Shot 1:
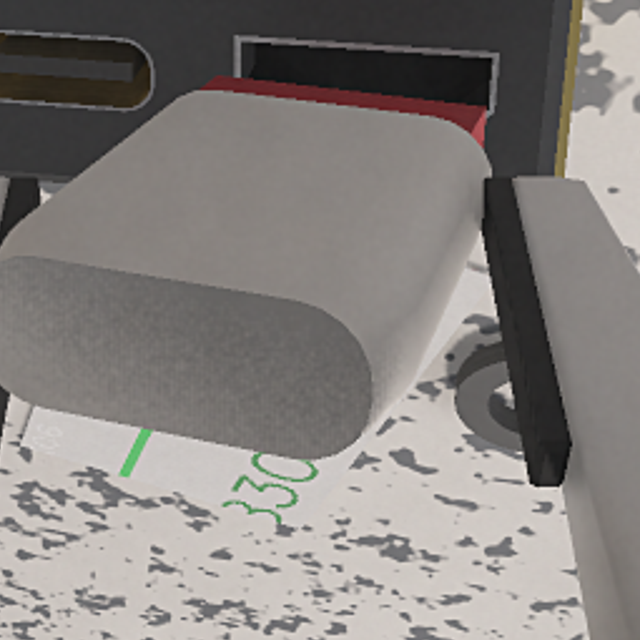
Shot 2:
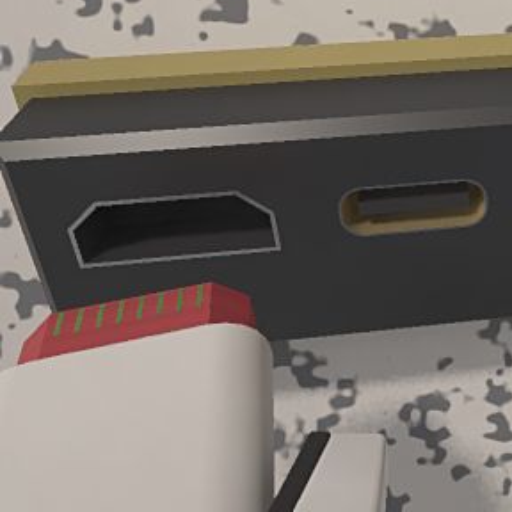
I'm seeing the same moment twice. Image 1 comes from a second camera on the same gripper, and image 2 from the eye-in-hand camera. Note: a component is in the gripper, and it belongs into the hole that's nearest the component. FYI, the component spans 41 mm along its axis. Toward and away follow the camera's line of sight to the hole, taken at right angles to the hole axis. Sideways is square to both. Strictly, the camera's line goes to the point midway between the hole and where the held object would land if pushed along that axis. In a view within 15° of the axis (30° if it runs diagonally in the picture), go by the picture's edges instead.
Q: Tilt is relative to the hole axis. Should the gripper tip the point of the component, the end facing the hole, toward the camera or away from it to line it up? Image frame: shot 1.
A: Toward the camera

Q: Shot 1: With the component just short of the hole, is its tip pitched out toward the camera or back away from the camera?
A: Back away from the camera

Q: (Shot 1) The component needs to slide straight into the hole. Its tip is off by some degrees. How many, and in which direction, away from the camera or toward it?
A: 1.8 degrees, away from the camera.

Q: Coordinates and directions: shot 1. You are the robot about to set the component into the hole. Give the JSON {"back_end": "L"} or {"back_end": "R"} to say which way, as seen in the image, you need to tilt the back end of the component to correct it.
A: {"back_end": "R"}

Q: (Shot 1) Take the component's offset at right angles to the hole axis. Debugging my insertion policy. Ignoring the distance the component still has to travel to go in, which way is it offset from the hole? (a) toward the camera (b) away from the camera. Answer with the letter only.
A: a

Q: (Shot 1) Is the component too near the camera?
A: Yes

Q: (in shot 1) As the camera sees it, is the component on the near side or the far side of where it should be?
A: the near side
